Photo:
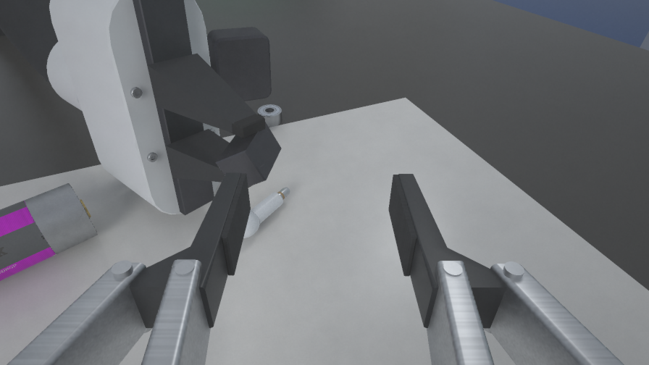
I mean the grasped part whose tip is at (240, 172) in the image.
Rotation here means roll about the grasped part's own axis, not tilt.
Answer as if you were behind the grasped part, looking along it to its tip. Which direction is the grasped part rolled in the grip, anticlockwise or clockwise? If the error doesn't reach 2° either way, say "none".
clockwise
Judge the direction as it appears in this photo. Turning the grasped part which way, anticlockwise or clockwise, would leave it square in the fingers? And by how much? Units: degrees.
28.9° clockwise
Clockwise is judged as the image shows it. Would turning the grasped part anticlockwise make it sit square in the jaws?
no
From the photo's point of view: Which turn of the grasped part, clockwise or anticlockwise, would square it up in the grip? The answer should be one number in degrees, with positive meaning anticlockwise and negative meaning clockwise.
-28.9
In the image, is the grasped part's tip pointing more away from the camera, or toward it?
toward
